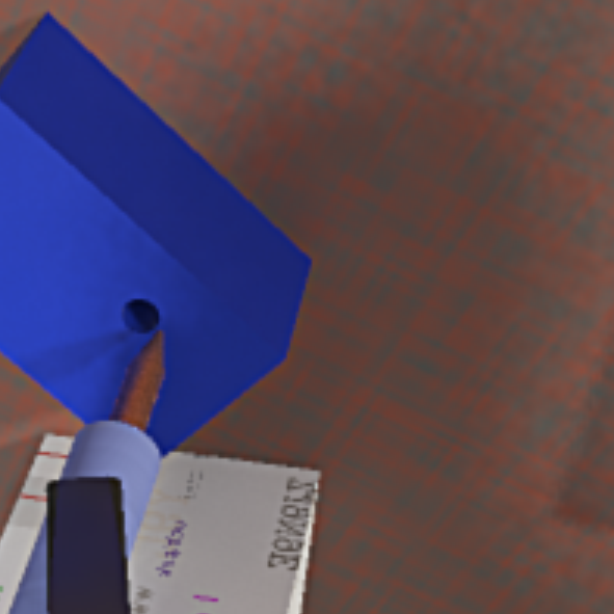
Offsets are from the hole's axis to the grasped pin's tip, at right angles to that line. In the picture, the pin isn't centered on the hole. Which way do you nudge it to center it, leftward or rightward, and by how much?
Leftward, 3.1 mm
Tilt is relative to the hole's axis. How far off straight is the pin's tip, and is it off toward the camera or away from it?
11°, toward the camera
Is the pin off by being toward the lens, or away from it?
Toward the lens, 0.8 mm.
